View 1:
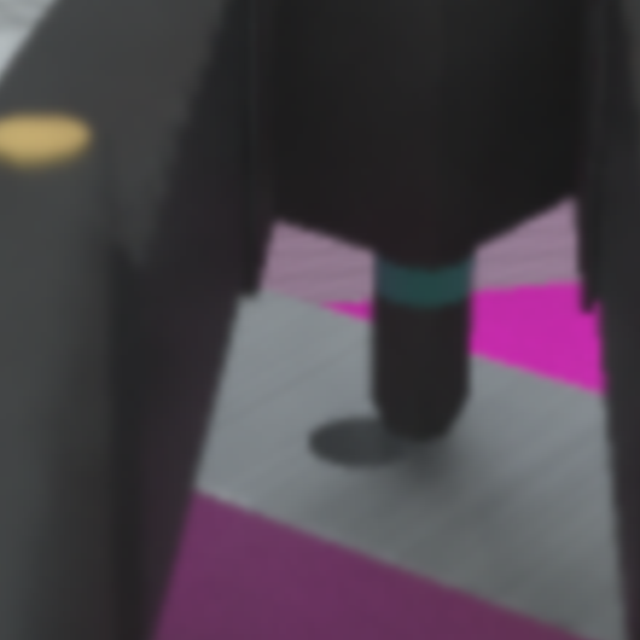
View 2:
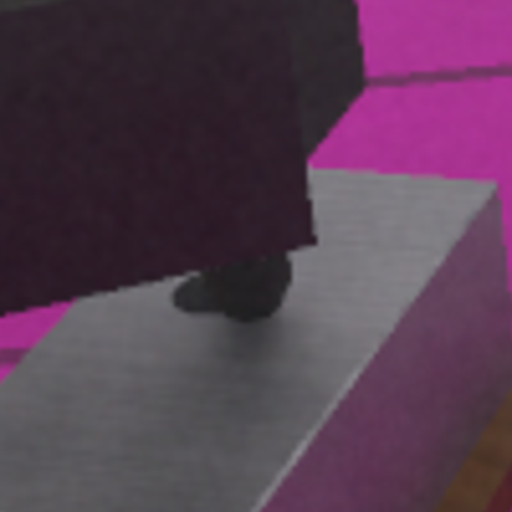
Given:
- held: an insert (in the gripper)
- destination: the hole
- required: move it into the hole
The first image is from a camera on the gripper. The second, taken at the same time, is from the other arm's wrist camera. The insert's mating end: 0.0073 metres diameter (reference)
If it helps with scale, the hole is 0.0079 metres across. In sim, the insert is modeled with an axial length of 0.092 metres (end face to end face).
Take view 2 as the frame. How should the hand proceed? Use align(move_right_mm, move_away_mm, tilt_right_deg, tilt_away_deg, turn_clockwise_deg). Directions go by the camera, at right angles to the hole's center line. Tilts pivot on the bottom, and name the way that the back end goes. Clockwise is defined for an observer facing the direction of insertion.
align(-2.5, 3.7, 0, 2, 0)
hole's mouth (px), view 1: (362, 441)
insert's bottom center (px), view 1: (418, 425)
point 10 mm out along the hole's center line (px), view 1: (359, 314)
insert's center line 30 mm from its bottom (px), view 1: (431, 31)
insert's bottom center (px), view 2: (251, 306)
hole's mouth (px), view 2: (218, 292)
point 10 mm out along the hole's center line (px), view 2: (200, 185)
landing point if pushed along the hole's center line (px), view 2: (252, 308)
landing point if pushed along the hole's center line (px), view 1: (418, 428)
